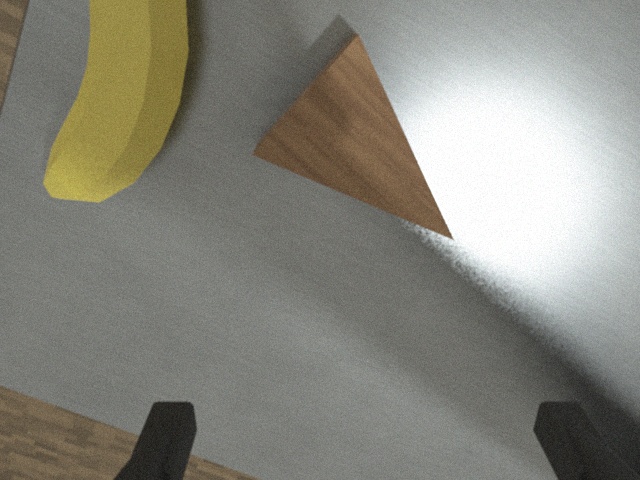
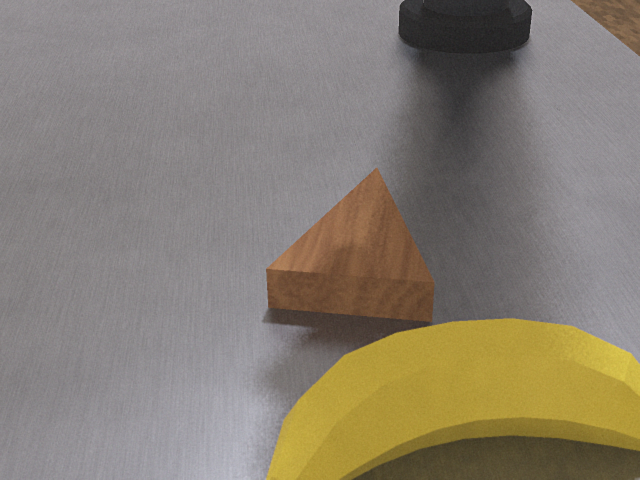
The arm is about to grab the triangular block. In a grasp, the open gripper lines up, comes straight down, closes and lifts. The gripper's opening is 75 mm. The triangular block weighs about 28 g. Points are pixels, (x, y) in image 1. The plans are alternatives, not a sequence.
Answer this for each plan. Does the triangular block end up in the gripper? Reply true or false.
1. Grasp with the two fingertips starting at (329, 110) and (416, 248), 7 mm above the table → false
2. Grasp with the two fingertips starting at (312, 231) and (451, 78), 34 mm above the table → false
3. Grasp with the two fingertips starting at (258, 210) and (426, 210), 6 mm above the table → false
